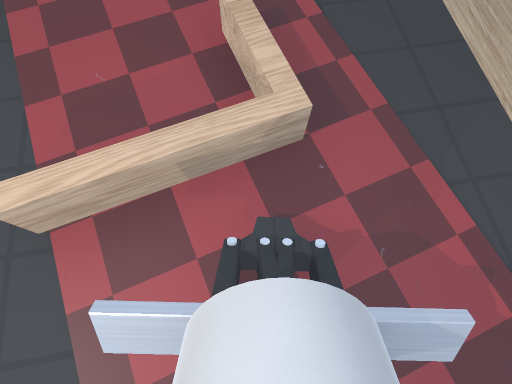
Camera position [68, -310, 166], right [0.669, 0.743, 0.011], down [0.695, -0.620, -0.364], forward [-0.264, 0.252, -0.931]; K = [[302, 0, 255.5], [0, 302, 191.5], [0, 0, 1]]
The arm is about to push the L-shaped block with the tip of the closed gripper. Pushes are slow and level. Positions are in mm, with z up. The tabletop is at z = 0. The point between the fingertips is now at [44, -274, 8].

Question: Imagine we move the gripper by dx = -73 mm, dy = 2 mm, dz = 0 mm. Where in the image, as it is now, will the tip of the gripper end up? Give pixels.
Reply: [192, 136]

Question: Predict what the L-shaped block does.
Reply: It slides, and turns clockwise by about 15° (seen from above).

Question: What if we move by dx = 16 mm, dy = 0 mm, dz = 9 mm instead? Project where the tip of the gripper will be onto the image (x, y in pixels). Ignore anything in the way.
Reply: [296, 245]

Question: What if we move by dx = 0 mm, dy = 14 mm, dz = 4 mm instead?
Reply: [292, 208]
